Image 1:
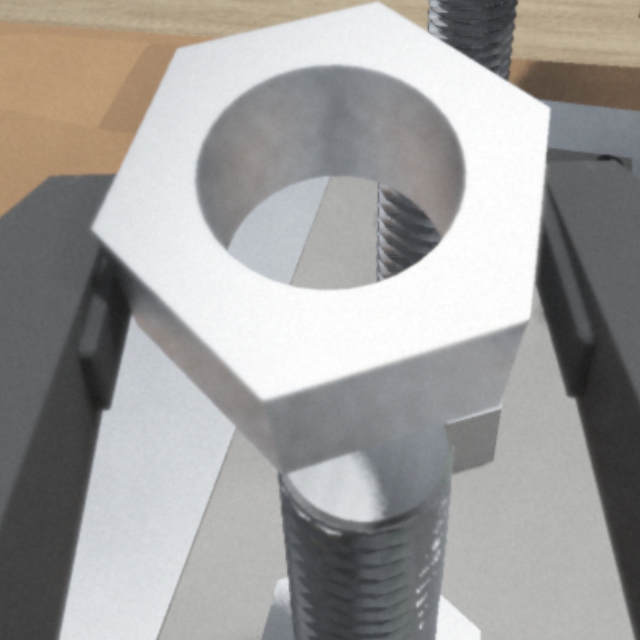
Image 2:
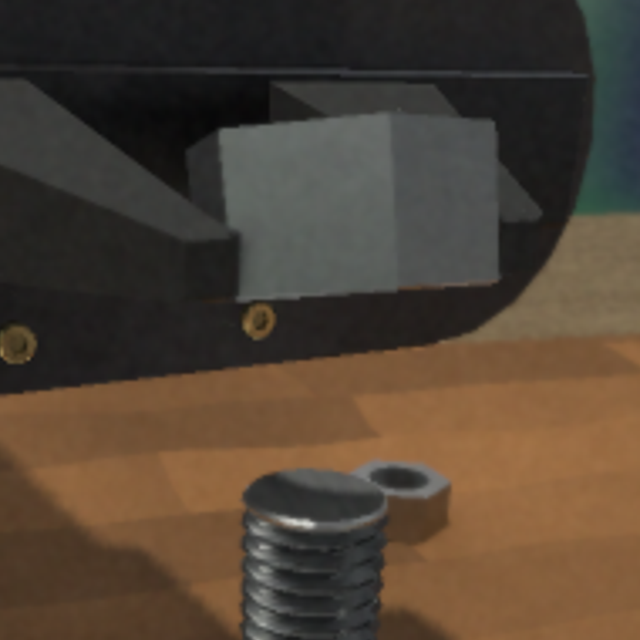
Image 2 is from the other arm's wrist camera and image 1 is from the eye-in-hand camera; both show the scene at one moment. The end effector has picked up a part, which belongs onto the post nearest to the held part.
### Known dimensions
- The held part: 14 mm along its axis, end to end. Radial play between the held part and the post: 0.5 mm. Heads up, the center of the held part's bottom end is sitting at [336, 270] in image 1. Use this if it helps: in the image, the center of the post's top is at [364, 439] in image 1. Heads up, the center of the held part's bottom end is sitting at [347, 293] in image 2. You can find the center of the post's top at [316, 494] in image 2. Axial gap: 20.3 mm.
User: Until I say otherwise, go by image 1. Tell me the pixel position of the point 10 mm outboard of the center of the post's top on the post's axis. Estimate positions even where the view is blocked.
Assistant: [364, 365]

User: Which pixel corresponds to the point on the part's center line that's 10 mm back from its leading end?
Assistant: [332, 197]

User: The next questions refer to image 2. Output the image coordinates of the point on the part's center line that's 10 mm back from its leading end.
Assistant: [339, 179]

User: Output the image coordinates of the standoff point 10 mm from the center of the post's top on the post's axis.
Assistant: [320, 400]

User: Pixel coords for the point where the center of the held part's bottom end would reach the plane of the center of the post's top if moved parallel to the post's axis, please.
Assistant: [335, 493]

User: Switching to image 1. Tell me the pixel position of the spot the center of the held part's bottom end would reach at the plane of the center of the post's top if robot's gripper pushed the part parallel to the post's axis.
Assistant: [340, 433]

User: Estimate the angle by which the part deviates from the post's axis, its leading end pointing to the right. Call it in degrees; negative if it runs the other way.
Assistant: 0

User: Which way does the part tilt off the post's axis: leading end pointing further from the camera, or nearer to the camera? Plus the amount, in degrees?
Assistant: Further, 15°

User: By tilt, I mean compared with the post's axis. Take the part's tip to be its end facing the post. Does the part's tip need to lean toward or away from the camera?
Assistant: It needs to lean toward the camera.

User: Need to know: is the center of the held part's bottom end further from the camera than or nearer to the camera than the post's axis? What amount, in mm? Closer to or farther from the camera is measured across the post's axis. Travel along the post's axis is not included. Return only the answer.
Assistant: Further, 0.6 mm

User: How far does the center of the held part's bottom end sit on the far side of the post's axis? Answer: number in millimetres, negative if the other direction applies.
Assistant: +0.6

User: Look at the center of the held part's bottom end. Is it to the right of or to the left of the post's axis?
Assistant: Left
